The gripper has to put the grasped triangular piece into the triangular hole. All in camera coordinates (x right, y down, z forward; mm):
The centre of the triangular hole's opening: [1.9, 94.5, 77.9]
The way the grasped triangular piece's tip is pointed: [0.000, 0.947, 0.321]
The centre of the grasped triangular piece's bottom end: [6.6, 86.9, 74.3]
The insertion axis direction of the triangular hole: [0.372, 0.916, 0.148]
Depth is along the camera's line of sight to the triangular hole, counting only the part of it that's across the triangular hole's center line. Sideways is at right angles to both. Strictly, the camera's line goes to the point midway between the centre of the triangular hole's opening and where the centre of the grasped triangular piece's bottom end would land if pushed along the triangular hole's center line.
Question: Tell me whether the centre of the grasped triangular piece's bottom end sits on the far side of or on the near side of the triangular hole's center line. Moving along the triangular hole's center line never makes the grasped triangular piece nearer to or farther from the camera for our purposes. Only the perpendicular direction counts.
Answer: Near side
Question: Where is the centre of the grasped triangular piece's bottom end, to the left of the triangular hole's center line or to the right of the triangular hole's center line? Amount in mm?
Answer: Right, 5.3 mm
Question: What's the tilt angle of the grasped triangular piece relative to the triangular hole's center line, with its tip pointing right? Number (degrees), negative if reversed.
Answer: -14
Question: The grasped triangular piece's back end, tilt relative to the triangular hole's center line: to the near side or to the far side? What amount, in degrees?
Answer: Near side, 19°
